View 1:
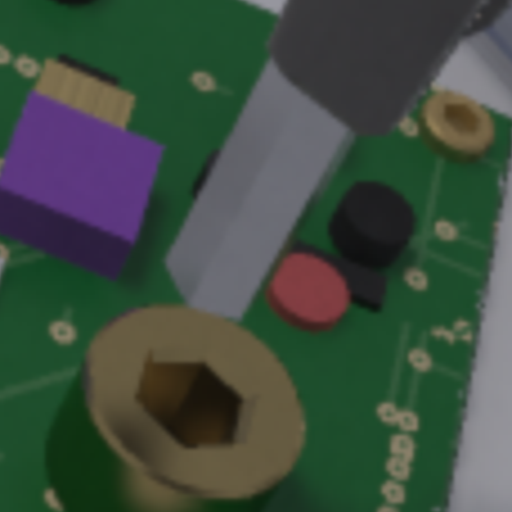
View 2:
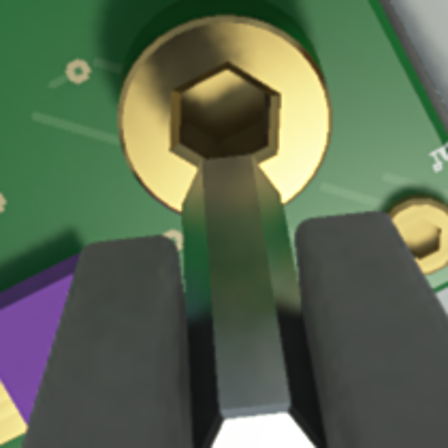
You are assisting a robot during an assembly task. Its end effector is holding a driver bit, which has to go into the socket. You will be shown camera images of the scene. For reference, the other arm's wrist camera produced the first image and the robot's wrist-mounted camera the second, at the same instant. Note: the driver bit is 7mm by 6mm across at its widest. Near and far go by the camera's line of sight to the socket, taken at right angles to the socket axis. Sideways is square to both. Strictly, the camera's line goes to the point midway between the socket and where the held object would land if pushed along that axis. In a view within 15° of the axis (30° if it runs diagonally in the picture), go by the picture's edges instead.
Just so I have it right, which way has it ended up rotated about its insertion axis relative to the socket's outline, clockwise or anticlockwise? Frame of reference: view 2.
Clockwise
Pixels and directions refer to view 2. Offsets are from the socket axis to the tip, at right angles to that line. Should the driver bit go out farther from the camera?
No
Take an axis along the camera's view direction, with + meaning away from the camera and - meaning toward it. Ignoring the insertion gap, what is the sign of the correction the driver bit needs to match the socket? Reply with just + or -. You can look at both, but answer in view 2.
-
